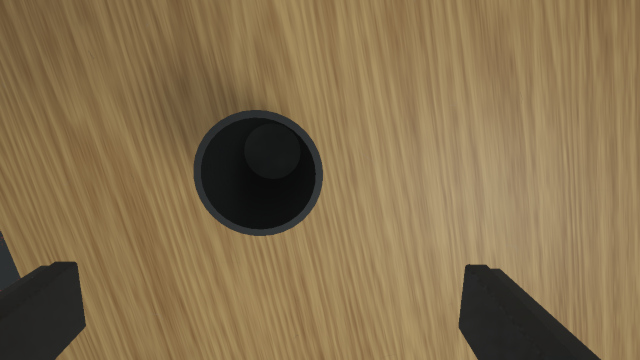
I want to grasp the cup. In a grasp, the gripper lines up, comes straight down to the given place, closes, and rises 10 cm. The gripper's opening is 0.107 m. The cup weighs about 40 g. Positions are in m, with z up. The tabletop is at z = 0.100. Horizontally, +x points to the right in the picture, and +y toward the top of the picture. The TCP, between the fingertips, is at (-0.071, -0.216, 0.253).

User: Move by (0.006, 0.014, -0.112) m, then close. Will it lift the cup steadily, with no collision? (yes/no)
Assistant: yes
